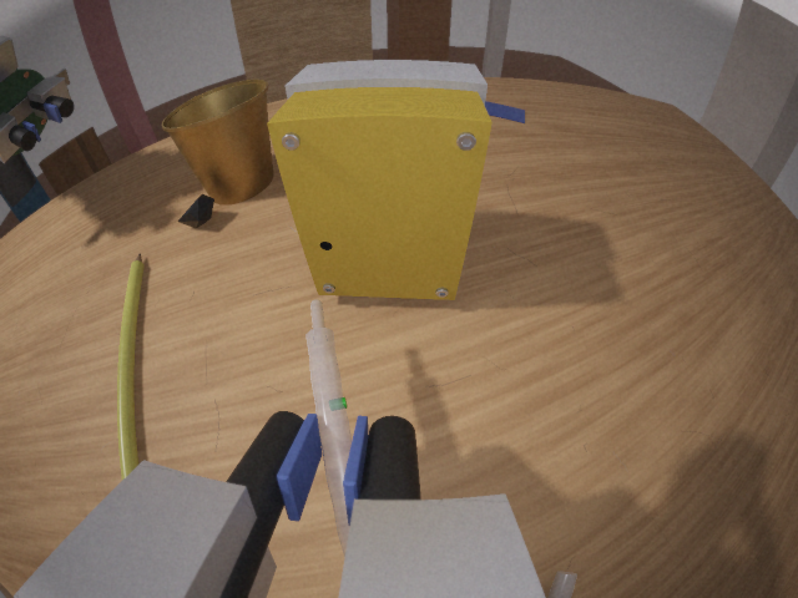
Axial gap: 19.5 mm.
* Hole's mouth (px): (326, 246)
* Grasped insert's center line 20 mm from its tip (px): (323, 362)
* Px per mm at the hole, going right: 3.1
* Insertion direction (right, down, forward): [0.05, -0.82, 0.57]
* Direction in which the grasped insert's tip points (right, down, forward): [-0.24, -0.79, 0.57]
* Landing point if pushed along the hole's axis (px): (327, 253)
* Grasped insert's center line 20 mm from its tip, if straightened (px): (303, 364)
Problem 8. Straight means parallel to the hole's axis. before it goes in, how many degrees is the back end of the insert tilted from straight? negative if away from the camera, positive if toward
+6°
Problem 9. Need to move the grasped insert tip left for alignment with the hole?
Yes
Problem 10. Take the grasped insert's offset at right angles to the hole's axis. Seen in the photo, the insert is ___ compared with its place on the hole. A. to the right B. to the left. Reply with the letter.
A
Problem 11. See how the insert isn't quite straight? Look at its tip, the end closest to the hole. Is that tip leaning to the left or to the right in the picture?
Left
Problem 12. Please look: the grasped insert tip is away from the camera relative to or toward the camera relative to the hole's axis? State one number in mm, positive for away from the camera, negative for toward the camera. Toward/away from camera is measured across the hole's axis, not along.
3
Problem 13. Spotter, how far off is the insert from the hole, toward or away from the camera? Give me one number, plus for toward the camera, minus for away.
-3 mm
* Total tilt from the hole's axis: 16°
